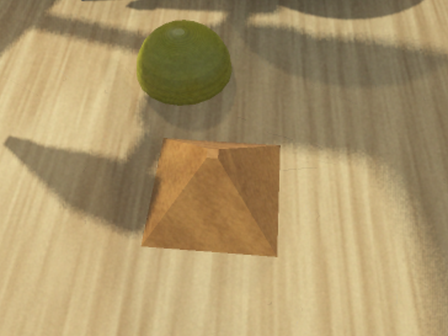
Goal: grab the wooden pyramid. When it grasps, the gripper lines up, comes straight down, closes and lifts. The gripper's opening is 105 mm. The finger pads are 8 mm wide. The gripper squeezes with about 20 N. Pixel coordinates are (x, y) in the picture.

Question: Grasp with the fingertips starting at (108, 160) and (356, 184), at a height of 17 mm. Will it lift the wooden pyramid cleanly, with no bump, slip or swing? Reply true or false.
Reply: false
